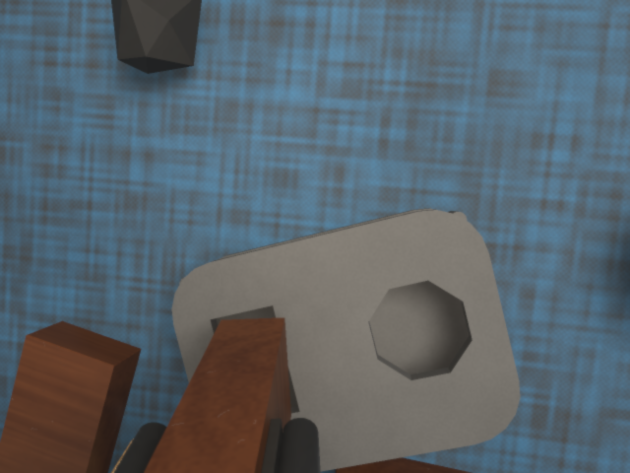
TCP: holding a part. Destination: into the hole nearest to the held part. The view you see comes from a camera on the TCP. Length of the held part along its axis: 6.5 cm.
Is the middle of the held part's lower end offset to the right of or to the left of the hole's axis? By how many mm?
right, 1.7 mm
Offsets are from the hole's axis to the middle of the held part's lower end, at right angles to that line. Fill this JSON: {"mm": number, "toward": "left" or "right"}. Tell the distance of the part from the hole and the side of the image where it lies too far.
{"mm": 1.7, "toward": "right"}
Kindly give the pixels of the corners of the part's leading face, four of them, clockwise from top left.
[221, 319], [284, 317], [291, 414], [230, 416]
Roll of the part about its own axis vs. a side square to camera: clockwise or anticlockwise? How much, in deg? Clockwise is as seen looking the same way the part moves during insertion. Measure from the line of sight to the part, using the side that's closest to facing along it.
anticlockwise, 18 degrees
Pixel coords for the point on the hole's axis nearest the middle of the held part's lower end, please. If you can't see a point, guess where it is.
[251, 369]
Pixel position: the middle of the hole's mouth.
[254, 365]
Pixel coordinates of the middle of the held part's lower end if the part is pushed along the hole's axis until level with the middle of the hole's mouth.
[260, 364]
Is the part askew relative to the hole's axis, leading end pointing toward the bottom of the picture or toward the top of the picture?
up
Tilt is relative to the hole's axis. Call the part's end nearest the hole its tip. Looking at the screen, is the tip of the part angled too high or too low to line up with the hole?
Too high
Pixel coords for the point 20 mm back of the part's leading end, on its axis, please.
[246, 406]
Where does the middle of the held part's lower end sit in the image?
[257, 368]
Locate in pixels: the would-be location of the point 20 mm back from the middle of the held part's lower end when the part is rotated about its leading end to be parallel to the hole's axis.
[238, 394]
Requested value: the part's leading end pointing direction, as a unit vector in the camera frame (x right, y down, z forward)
[0.02, -0.23, 0.97]
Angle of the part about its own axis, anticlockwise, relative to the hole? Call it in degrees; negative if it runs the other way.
-12
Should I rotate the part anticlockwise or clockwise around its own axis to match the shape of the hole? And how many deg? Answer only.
anticlockwise, 12 degrees
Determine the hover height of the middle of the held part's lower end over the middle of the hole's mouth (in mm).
3.7 mm
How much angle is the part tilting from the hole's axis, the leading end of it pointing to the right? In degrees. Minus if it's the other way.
-6
